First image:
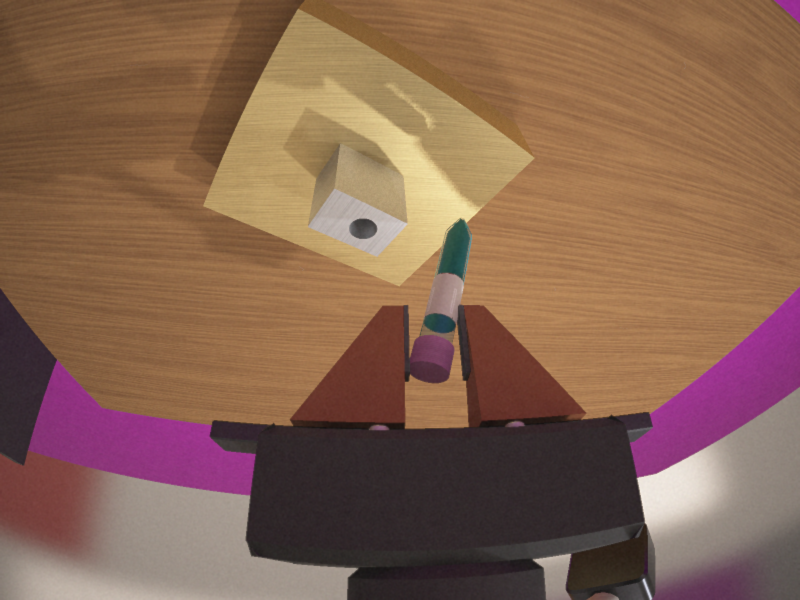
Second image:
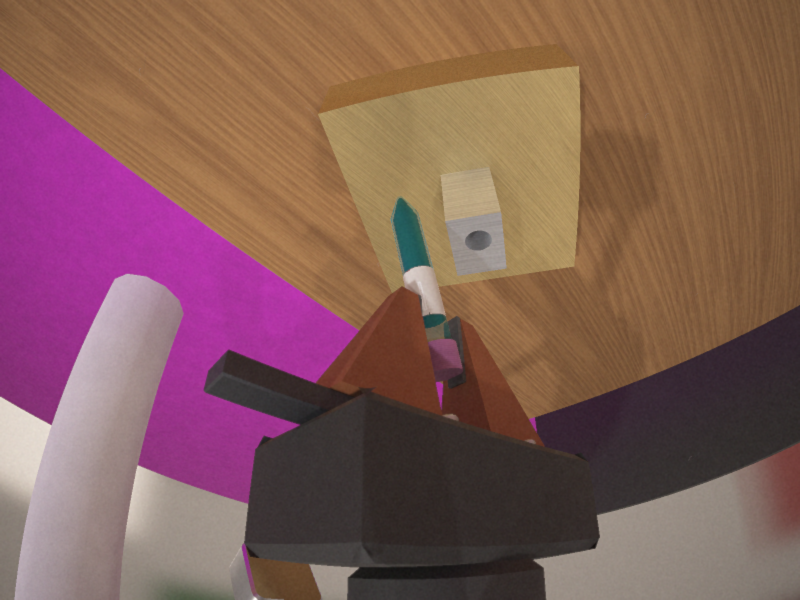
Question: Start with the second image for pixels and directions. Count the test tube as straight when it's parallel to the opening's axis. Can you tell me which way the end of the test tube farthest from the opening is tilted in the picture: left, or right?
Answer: Right
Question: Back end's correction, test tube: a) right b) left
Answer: b
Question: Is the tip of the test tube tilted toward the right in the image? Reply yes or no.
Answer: no
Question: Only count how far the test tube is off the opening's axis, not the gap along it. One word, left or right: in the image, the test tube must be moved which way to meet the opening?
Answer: right
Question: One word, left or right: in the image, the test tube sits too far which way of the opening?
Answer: left
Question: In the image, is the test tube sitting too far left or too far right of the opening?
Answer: Left
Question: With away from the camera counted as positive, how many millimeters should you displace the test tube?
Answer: 28 mm
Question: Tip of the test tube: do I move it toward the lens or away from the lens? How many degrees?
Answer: Away from the lens, 12.7°
